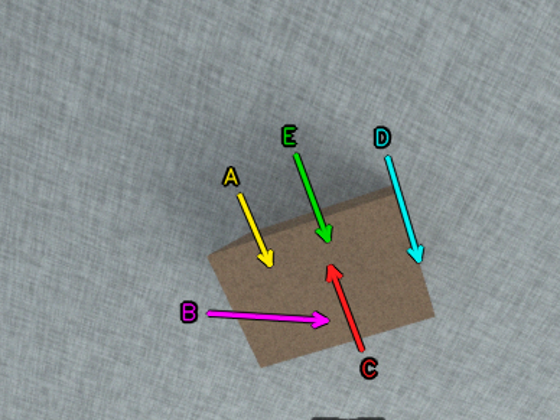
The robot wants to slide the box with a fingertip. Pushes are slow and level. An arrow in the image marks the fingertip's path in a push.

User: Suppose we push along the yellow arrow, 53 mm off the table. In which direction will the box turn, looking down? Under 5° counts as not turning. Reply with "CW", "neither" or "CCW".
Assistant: CCW

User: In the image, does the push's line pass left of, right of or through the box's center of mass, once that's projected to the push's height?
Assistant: Left of it

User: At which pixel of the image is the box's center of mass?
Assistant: (332, 270)

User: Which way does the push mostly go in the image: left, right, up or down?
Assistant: down

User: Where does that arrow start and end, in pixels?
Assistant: From (239, 195) to (269, 264)
